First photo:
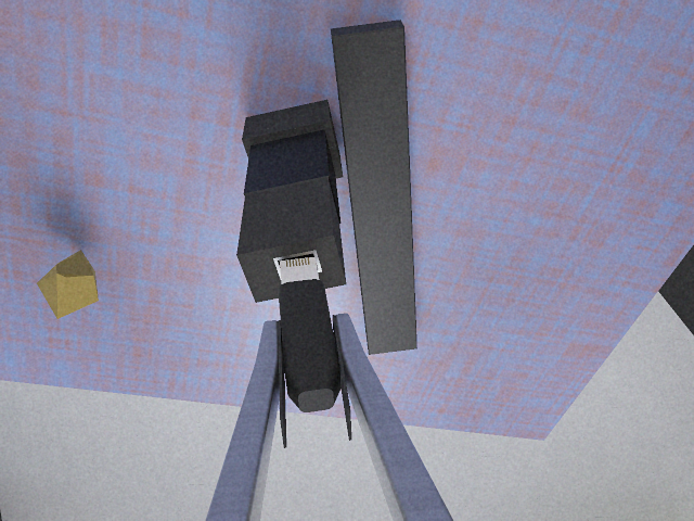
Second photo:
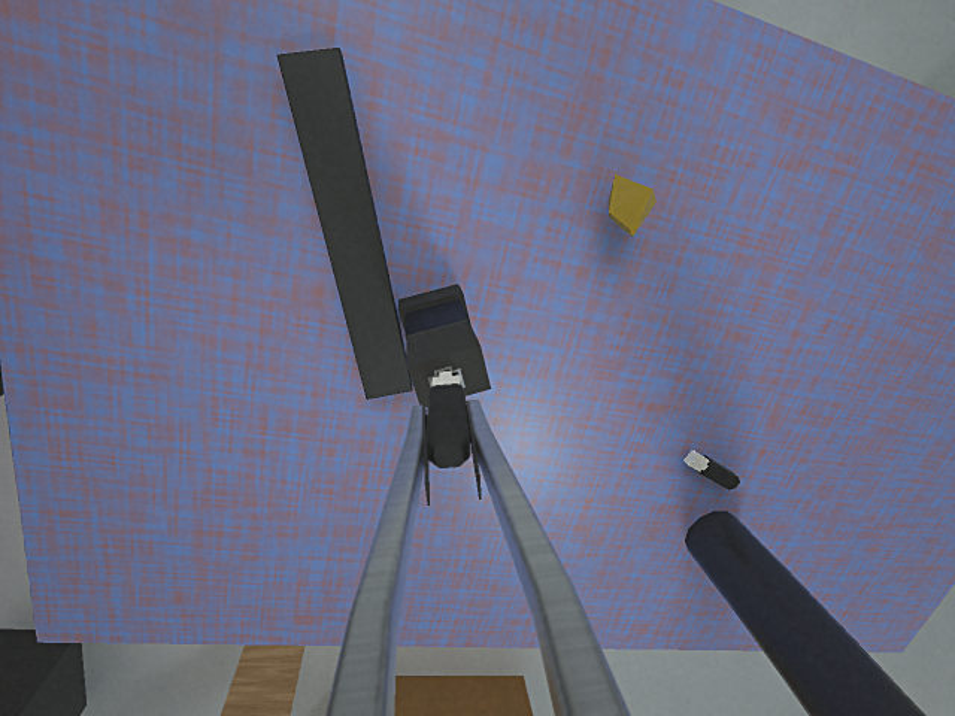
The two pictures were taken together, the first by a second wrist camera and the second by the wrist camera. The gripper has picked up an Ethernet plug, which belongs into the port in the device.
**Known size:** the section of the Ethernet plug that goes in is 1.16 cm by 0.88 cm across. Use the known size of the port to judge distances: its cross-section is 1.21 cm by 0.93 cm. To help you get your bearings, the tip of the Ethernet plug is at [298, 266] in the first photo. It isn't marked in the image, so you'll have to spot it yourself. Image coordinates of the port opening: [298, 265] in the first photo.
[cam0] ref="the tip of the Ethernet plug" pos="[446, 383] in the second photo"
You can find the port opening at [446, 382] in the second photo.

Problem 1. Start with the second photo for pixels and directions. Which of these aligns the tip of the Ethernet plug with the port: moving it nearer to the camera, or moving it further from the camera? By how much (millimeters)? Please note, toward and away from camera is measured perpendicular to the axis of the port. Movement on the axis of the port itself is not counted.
0.0 mm
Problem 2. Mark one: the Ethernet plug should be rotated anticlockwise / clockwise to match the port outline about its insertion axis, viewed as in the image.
anticlockwise
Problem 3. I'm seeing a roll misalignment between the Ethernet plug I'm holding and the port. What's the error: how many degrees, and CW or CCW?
10° CW
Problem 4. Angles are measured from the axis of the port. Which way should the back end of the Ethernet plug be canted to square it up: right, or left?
It should be canted right.
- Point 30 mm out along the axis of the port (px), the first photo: [298, 328]
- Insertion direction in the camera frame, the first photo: [-0.07, -0.60, 0.80]
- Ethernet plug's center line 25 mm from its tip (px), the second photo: [447, 410]
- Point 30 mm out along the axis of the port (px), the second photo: [454, 416]
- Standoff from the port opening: 0.6 mm
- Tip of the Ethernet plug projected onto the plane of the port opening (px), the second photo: [446, 382]
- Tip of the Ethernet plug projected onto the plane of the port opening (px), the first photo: [298, 265]
